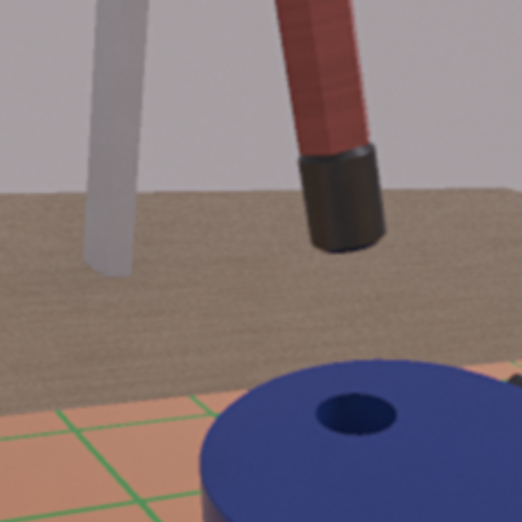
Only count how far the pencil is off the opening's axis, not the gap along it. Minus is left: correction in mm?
1.2 mm

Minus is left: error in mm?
-1.2 mm

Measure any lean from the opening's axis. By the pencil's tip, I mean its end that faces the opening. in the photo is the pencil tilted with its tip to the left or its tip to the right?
right

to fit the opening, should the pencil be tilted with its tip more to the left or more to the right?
left

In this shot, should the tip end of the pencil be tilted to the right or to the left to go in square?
It should be tilted to the left.

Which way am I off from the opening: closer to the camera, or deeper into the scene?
Closer to the camera.

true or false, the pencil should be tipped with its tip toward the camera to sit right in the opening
false

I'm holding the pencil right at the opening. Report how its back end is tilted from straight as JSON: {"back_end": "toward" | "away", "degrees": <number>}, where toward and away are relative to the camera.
{"back_end": "away", "degrees": 5}

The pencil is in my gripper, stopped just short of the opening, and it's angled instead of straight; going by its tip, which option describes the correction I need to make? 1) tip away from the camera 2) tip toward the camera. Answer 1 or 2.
1
